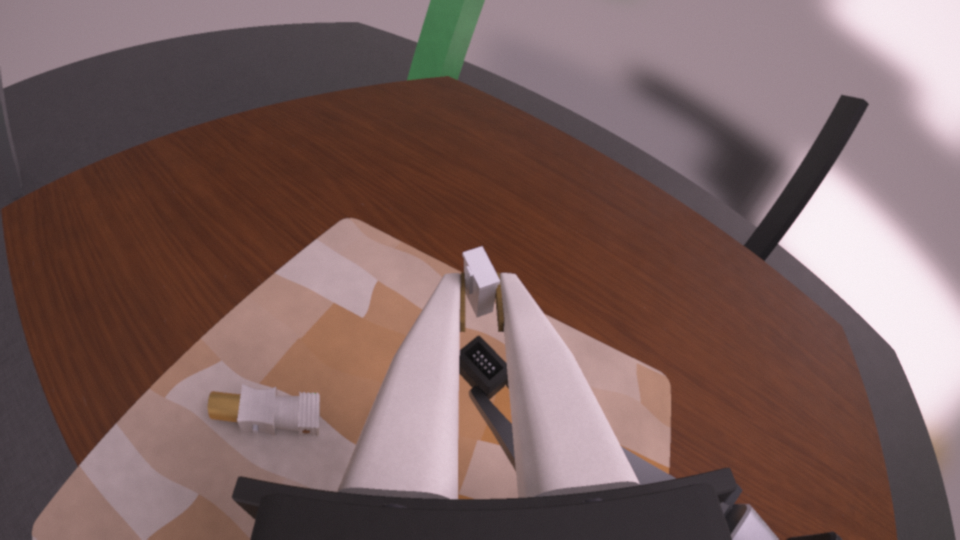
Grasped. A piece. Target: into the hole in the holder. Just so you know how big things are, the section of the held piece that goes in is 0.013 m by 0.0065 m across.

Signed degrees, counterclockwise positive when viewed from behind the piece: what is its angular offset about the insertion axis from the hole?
-19.1

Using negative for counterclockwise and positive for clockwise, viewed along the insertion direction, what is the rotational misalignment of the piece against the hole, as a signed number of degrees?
+19.1°

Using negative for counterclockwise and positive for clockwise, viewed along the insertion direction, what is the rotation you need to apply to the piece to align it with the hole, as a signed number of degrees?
-19.1°

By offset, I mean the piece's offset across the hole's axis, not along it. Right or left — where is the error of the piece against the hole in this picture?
Left

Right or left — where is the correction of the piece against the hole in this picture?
Right

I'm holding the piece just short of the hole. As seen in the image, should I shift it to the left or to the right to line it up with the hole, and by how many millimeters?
To the right, 3.9 mm

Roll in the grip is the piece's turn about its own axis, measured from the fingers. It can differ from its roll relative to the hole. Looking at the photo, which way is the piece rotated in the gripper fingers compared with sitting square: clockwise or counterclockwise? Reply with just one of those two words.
counterclockwise

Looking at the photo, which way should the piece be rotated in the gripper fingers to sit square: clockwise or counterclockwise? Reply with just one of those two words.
clockwise

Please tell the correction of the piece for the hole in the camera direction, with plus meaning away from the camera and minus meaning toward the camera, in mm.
-22.3 mm

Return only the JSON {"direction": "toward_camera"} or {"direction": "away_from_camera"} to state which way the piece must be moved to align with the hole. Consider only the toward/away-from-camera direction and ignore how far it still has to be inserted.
{"direction": "toward_camera"}

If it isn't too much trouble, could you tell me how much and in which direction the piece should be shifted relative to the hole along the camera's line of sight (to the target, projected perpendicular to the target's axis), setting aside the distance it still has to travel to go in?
22.3 mm toward the camera
